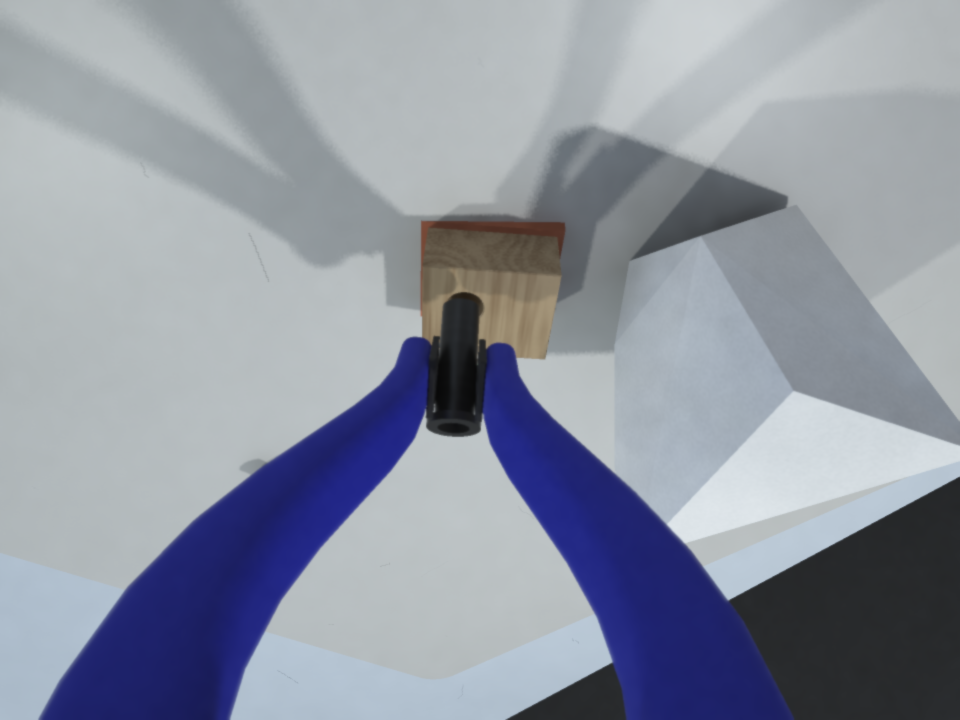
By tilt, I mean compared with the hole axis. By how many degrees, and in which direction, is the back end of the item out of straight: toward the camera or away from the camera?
21°, away from the camera
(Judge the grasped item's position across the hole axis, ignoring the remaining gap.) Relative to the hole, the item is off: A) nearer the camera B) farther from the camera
A
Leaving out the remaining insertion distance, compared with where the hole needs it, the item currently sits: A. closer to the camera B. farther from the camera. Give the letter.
A
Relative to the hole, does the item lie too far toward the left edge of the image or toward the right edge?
It lies too far toward the left edge.
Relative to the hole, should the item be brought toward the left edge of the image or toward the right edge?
It should be brought toward the right edge.
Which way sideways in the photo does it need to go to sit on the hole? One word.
right
